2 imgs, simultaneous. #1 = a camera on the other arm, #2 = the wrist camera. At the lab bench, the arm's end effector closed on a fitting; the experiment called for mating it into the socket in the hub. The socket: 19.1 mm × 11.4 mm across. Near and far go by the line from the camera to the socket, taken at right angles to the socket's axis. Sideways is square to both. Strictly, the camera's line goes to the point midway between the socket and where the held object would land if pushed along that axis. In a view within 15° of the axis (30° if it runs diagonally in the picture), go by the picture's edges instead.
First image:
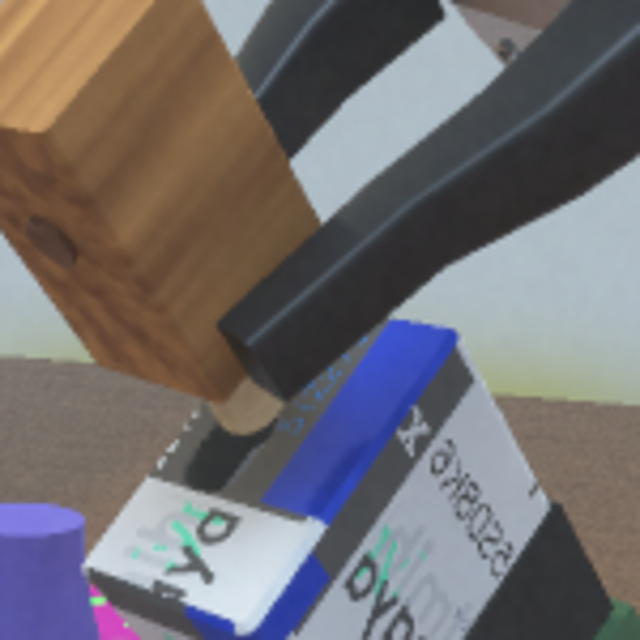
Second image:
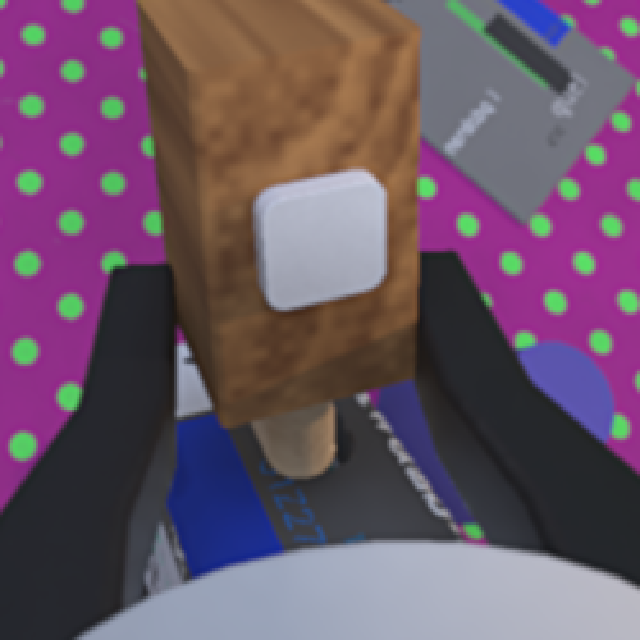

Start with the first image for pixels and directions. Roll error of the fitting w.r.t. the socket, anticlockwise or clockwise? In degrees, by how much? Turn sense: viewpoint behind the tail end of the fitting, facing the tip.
2° clockwise
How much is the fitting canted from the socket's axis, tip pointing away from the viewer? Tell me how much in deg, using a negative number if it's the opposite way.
2
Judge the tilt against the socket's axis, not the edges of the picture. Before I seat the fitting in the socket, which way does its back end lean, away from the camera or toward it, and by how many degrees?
Toward the camera, by 2 degrees.
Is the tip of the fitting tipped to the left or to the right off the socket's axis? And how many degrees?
1° left
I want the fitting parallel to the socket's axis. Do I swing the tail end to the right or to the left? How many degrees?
1° left
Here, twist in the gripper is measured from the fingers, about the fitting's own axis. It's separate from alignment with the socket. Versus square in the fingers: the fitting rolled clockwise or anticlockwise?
anticlockwise
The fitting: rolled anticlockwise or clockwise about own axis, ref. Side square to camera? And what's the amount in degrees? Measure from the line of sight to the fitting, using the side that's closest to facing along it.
29° anticlockwise
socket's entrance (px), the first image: (231, 445)
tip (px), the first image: (265, 391)
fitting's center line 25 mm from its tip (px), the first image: (197, 282)
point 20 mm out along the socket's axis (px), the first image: (172, 362)
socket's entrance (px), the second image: (308, 427)
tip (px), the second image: (291, 436)
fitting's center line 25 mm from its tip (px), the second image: (284, 305)
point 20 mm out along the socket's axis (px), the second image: (308, 328)
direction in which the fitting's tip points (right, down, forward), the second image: [0.08, 0.91, 0.41]
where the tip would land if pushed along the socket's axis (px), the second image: (291, 467)
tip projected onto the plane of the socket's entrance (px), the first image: (282, 416)
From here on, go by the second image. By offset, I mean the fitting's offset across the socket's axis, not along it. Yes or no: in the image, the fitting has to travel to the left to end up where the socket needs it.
No
